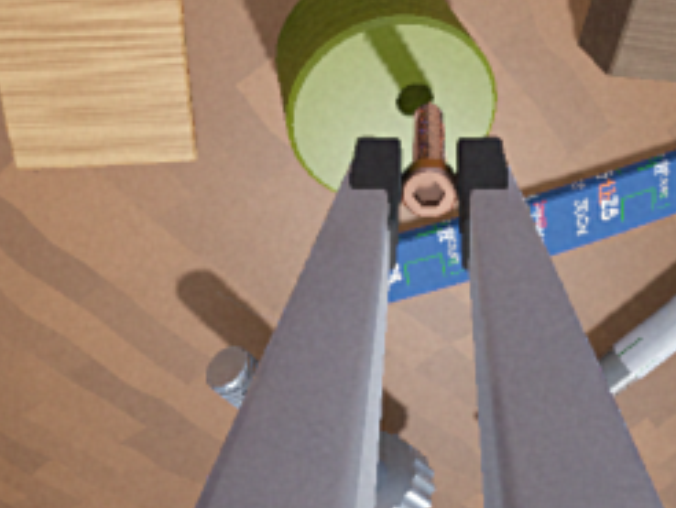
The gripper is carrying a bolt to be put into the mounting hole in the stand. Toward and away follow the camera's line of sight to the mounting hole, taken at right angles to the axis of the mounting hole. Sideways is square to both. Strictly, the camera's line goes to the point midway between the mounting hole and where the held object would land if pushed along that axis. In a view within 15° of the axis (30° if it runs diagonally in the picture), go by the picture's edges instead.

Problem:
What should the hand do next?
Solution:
Swing the bolt's tail end 10° to the right and 13° away from the viewer, pivoting on its tip. Shift the bolt 0.9 mm to the left and 2.2 mm toward the viewer. Then guide it straight in.

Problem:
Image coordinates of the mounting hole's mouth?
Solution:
(414, 100)

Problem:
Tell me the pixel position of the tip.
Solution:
(429, 116)

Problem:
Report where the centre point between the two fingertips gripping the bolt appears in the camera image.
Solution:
(429, 158)

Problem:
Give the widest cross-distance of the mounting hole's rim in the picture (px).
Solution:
39

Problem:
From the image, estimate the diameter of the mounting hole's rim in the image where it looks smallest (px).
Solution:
33

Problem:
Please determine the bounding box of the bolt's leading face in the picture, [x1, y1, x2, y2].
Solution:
[414, 103, 443, 130]

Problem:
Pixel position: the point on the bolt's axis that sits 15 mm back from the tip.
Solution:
(429, 157)

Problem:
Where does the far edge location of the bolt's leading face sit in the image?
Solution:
(434, 129)

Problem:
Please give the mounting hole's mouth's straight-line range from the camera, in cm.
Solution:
13.0 cm

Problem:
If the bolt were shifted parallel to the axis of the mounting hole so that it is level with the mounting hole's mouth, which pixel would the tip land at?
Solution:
(424, 108)

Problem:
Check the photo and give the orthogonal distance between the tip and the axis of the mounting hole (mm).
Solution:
2.4
